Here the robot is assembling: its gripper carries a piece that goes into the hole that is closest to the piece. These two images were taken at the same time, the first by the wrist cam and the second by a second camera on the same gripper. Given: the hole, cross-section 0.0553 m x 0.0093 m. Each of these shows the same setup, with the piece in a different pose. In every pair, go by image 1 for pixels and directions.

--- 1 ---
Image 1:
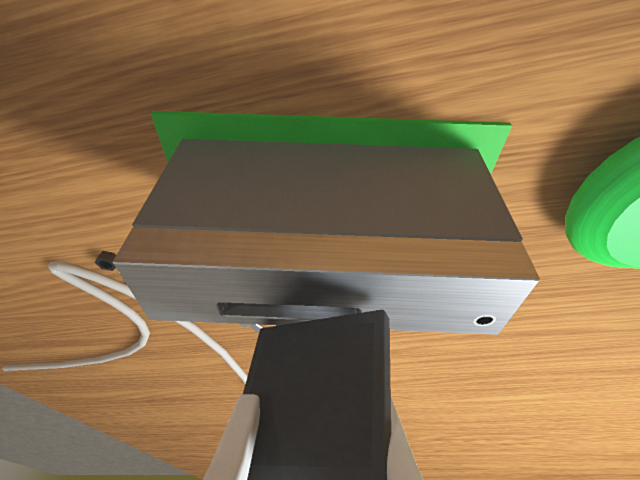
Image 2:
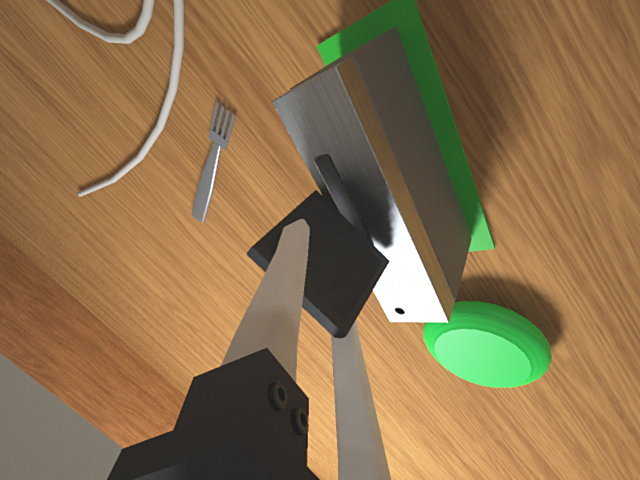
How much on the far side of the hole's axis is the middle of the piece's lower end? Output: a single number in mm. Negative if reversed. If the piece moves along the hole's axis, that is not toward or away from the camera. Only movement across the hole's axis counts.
1

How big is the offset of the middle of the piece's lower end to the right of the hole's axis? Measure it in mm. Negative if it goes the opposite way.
13

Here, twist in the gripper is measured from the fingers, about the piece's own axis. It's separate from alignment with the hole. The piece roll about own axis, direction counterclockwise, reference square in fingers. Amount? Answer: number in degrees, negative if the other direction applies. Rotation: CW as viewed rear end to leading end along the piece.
27
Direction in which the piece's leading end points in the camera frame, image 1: [0.12, -0.71, 0.69]
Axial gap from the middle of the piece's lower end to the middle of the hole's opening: 3 mm

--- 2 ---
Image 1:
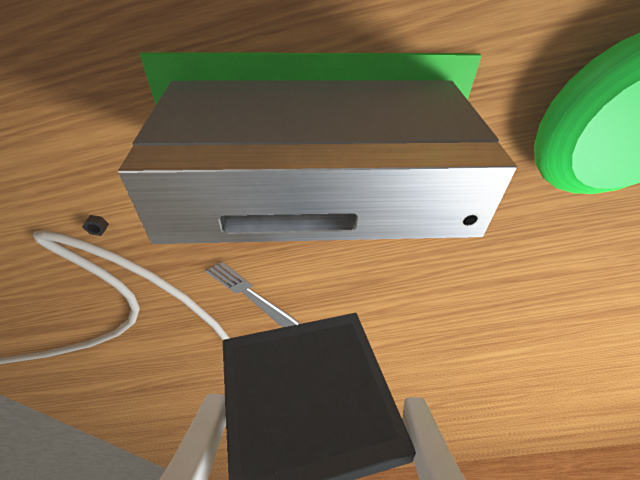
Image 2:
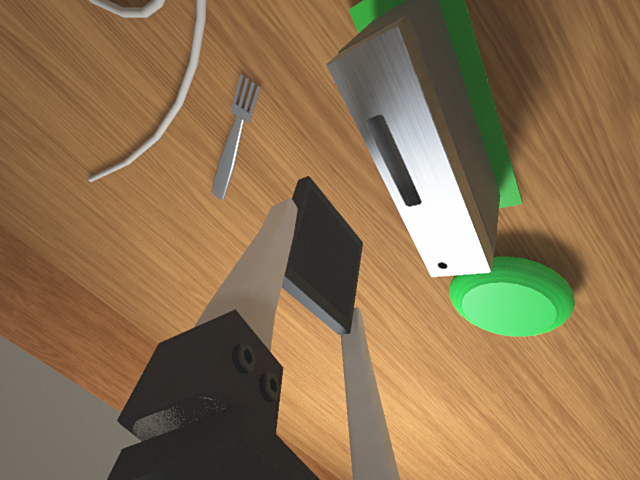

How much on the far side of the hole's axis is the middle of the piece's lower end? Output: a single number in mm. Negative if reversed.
26

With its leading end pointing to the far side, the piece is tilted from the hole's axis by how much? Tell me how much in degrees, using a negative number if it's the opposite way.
8

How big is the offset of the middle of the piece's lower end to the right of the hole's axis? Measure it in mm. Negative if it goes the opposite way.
2

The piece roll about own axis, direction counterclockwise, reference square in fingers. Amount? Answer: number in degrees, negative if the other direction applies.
1
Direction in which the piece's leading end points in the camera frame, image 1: [-0.25, -0.60, 0.76]
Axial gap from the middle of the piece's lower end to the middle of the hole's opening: 34 mm

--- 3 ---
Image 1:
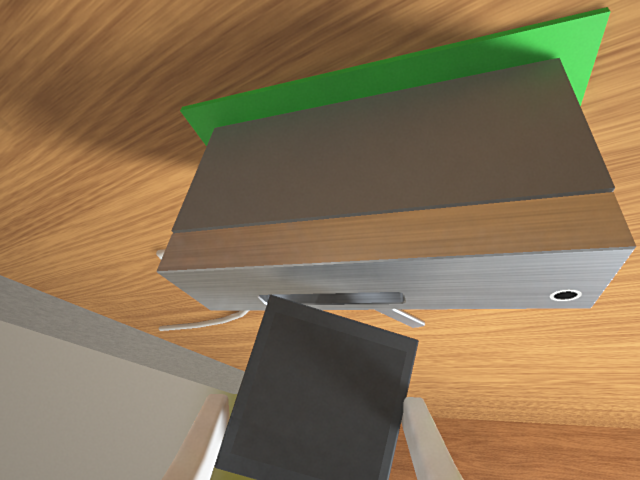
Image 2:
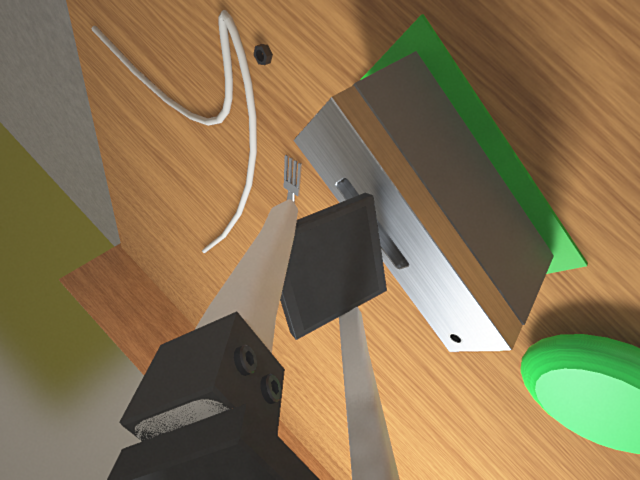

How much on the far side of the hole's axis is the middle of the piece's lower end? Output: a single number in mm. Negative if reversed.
-5

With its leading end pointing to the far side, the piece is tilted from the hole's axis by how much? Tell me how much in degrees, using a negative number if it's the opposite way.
-18

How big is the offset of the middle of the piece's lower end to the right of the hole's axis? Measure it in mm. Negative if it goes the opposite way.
6

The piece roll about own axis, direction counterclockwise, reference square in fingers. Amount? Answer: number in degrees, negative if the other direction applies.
-6
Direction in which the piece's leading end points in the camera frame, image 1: [0.28, -0.93, 0.24]
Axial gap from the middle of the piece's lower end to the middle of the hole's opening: 8 mm
